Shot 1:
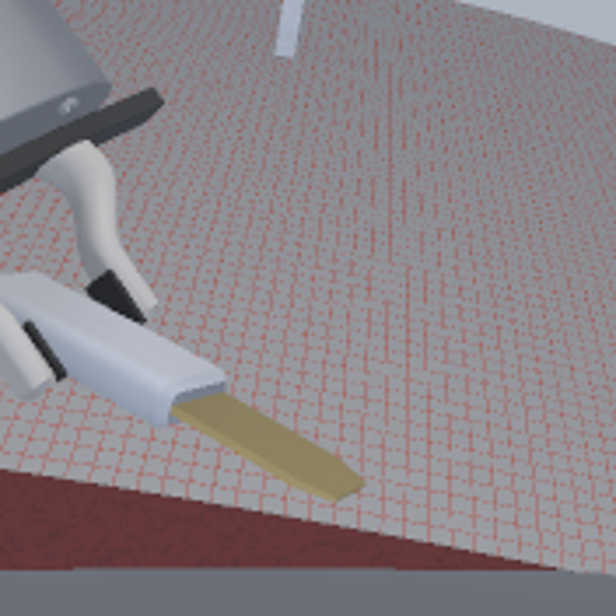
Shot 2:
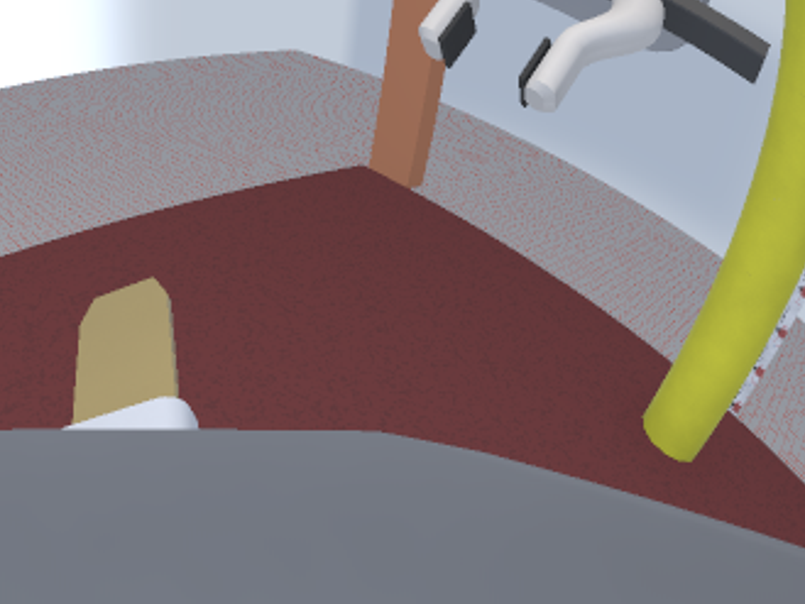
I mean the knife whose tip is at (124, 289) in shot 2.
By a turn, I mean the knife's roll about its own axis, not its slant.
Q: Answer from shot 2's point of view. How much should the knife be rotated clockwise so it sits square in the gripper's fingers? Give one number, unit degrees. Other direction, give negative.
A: +24.4

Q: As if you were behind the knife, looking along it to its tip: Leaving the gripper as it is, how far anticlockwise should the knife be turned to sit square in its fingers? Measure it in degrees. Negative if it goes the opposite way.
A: -24.4

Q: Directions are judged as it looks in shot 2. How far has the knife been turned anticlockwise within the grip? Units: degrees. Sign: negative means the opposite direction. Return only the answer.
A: +24.4

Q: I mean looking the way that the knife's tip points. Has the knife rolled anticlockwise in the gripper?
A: yes
